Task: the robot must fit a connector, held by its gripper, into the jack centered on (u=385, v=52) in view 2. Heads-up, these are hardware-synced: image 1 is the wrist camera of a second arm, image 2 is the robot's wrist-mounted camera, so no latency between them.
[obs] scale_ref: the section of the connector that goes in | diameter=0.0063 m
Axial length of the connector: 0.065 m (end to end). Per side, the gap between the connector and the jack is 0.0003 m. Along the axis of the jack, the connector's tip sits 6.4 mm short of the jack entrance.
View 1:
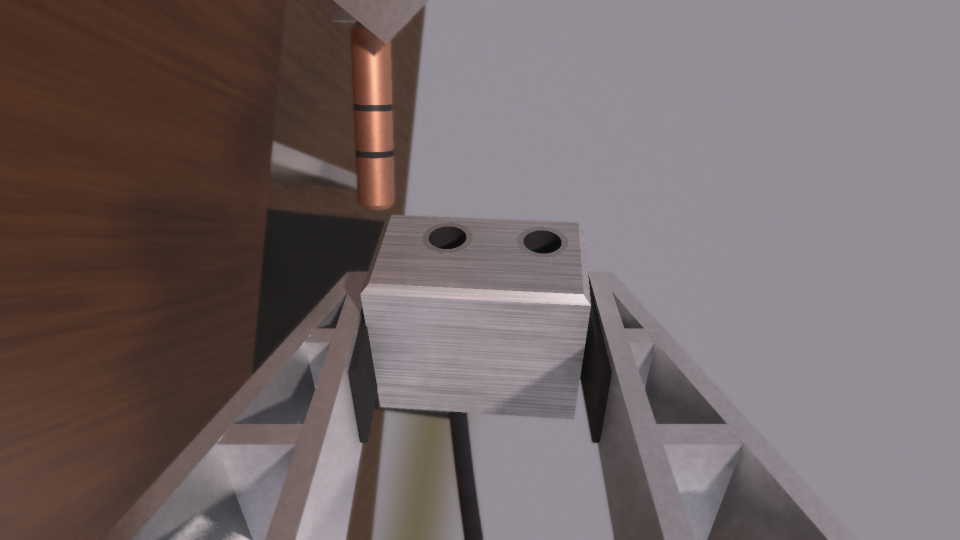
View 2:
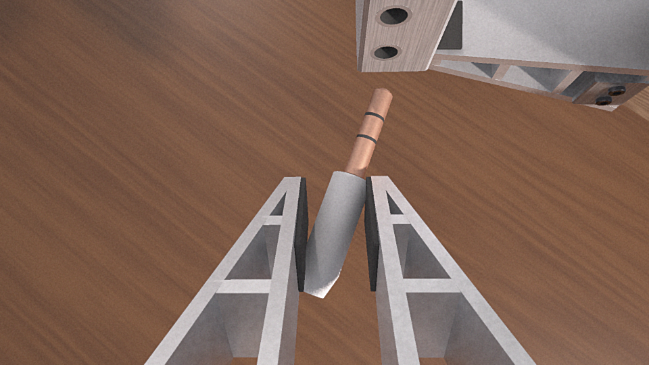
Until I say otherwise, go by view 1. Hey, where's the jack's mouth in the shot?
(447,237)

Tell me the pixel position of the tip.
(376,206)

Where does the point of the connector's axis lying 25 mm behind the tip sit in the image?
(371,55)

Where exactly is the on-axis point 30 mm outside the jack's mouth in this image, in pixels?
(439,77)

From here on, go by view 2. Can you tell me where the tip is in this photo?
(383,91)

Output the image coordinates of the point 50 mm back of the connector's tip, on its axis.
(328,242)

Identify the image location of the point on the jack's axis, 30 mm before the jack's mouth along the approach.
(390,152)

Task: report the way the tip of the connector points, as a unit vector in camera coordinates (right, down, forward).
[0.35, -0.92, 0.20]

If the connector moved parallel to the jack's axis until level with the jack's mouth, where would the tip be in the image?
(383,72)

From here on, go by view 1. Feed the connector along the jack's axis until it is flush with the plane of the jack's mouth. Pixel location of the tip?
(380,236)

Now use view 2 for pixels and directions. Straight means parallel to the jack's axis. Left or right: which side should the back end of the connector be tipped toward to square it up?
Right

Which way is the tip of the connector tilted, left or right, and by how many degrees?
Right, 20 degrees

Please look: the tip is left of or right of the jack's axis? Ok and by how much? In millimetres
Left, 1 mm

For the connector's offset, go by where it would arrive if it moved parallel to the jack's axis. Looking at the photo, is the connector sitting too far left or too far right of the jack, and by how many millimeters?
Too far left, 1 mm

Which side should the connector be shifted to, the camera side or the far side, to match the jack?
The camera side, 12 mm.
